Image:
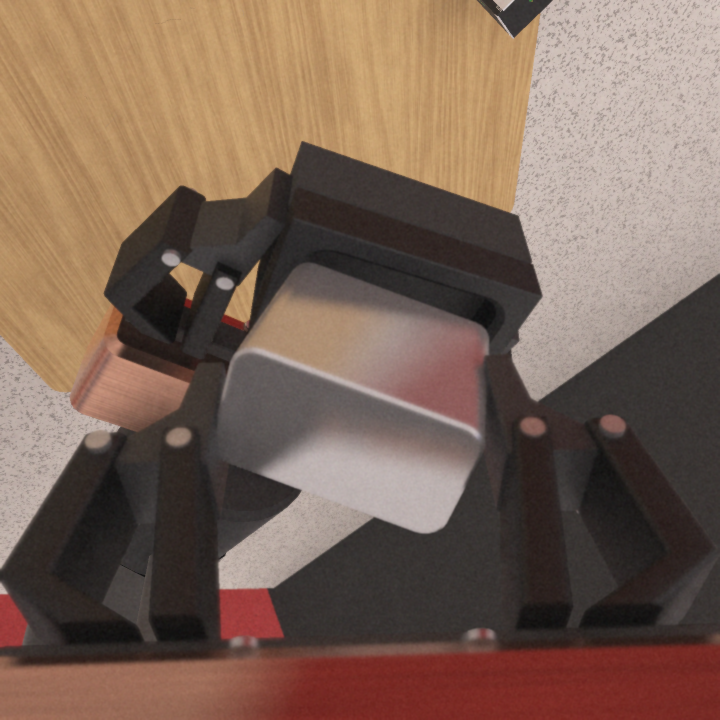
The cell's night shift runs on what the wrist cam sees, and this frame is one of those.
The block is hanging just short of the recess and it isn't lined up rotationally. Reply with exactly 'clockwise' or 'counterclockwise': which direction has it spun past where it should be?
counterclockwise

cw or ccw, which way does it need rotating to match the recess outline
cw

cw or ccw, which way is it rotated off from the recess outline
ccw

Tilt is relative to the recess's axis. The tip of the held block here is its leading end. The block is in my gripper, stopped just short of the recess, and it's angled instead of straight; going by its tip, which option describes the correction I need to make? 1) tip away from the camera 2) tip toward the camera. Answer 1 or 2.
2

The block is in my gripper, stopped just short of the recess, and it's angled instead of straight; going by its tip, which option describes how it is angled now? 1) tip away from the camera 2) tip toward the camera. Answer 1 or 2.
1

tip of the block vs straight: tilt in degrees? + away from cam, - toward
+16°

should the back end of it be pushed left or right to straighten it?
right

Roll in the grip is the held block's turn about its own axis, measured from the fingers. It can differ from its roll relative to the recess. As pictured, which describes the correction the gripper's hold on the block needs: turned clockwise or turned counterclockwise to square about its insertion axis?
It needs to be turned counterclockwise.

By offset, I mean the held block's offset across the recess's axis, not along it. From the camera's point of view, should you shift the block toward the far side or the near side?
The far side

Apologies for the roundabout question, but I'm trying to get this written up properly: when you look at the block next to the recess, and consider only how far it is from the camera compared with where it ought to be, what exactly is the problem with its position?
It's too close to the camera

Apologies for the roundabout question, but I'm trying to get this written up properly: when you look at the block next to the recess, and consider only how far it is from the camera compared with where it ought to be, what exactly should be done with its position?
Move it farther from the camera

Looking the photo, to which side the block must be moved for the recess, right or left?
Right

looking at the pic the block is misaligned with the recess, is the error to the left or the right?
to the left

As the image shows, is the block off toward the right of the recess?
No
